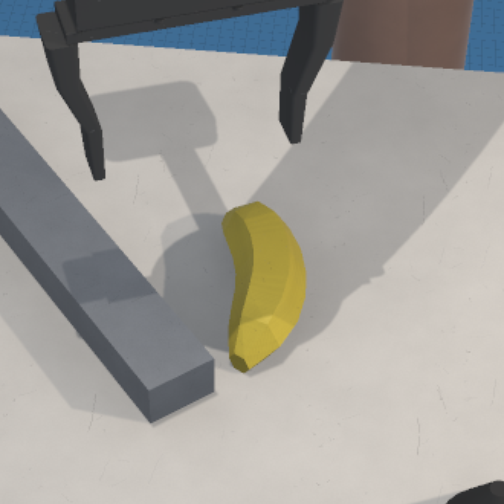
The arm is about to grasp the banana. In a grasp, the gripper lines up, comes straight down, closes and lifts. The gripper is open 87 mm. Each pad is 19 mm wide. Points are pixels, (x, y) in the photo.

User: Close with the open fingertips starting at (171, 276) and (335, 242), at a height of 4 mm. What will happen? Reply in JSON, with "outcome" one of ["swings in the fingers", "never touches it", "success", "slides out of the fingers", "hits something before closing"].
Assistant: {"outcome": "success"}
